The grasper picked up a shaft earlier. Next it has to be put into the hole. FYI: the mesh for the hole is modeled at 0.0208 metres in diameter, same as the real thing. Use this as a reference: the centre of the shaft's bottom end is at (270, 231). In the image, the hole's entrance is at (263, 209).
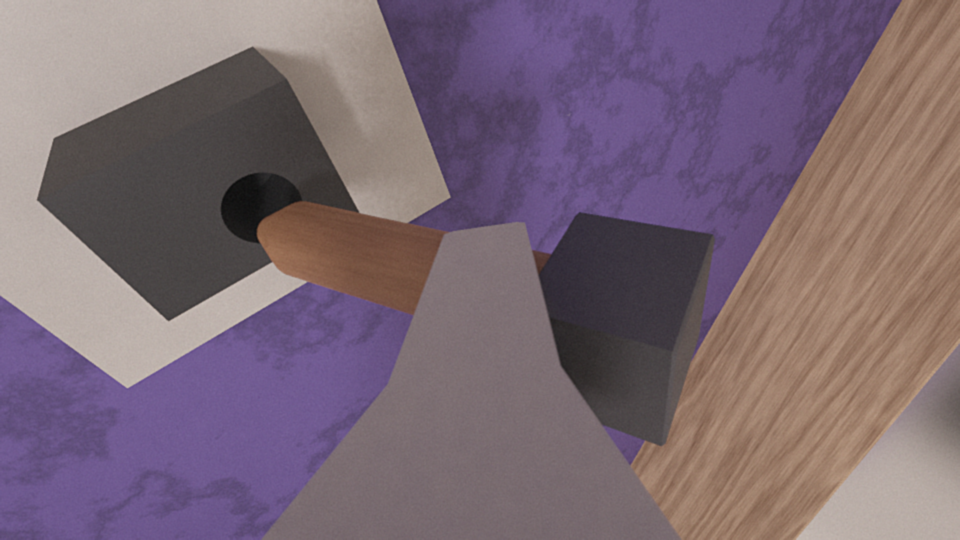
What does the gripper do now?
Tilt the shaft's rear end 29° left, pivoting on its tip. Then guide it straight in.
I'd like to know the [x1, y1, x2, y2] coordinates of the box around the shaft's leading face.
[257, 216, 283, 246]
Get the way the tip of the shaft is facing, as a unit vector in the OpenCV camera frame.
[-0.86, -0.21, 0.47]
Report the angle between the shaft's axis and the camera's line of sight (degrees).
39
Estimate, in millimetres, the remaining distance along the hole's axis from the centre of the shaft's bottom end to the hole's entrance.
13 mm
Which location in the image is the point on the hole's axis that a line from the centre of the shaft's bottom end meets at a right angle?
(273, 229)
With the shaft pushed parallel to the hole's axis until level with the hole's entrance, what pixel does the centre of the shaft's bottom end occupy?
(260, 210)
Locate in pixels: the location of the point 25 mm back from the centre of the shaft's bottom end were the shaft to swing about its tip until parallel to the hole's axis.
(296, 282)
